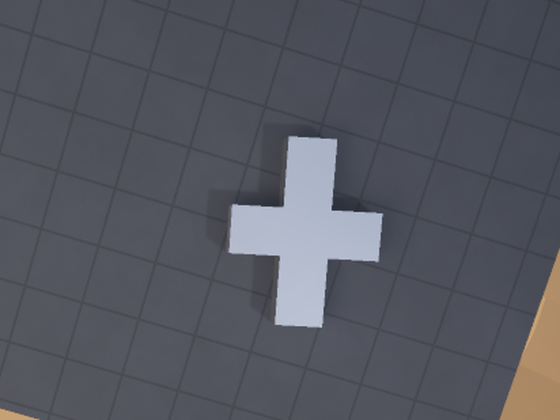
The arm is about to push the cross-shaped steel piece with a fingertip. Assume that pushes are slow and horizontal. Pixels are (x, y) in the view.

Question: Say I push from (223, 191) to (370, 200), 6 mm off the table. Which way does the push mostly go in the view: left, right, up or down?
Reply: right

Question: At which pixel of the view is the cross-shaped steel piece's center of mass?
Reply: (302, 233)

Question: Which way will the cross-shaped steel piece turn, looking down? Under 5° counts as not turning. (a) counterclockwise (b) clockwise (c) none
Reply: b
